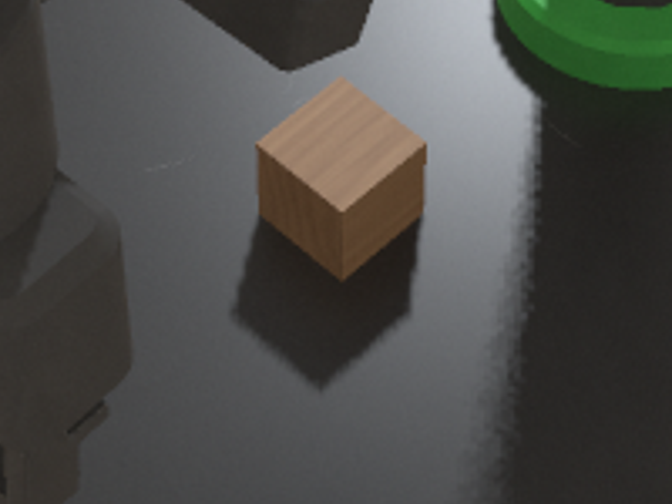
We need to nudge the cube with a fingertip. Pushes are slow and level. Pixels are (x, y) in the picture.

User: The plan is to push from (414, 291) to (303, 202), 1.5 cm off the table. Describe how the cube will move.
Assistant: It slides, and turns clockwise by about 45° (seen from above).
